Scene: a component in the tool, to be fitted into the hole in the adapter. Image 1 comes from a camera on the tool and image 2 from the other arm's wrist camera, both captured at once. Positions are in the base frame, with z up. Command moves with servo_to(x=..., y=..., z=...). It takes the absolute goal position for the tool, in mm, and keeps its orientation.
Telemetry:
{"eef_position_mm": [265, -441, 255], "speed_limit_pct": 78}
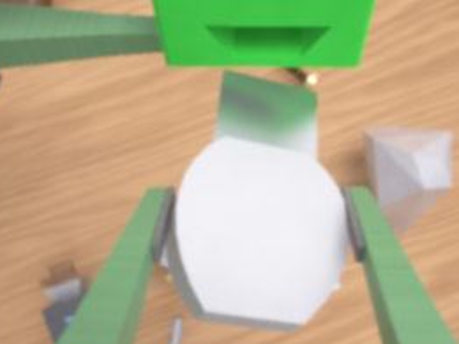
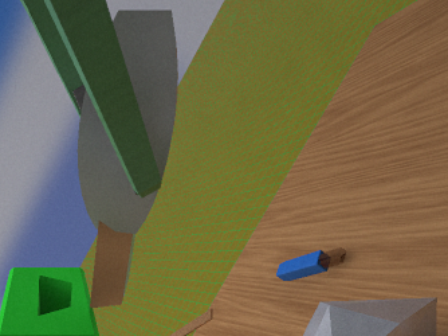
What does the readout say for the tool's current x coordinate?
265 mm
